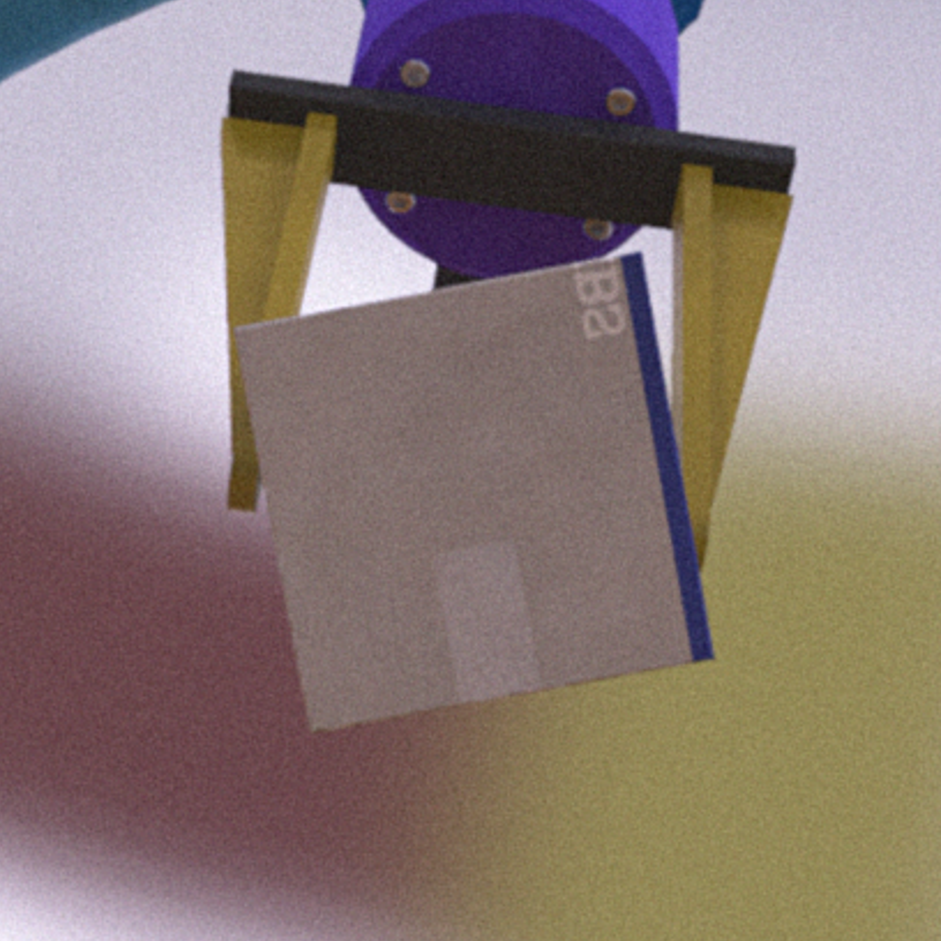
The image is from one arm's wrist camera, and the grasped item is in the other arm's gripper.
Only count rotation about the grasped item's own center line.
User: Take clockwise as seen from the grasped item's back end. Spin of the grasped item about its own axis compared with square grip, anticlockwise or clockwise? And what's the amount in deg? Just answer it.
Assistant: Clockwise, 18°
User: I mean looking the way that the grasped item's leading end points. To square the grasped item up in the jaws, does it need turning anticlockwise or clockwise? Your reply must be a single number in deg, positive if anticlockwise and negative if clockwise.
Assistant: 18
